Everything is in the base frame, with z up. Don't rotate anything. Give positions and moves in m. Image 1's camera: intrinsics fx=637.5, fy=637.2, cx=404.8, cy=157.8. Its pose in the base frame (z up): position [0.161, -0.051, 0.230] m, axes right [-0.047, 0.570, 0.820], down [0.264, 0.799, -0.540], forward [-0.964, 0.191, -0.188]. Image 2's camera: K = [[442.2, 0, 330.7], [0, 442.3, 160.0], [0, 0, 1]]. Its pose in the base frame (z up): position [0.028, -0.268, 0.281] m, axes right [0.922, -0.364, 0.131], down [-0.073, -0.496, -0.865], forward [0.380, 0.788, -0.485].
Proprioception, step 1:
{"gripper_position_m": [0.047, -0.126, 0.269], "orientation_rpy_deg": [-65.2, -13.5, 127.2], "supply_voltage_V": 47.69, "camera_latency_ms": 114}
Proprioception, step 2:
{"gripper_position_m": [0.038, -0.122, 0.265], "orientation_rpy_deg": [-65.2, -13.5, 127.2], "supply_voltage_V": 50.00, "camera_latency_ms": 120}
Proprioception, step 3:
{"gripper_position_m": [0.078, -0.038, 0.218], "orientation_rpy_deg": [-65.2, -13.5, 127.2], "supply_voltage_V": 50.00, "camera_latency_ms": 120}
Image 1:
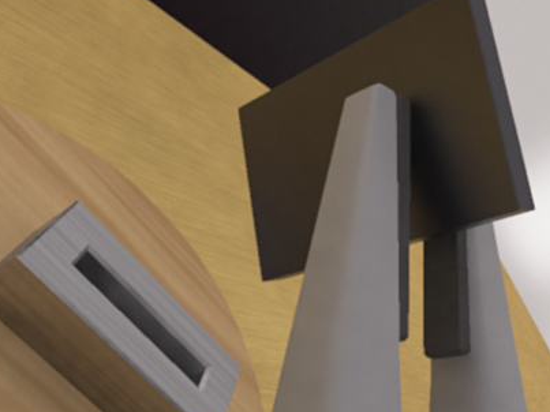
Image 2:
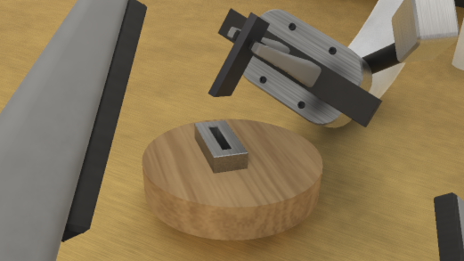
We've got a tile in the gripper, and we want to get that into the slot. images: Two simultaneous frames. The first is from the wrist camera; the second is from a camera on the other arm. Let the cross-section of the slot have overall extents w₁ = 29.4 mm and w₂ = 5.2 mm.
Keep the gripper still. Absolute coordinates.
[0.078, -0.038, 0.218]
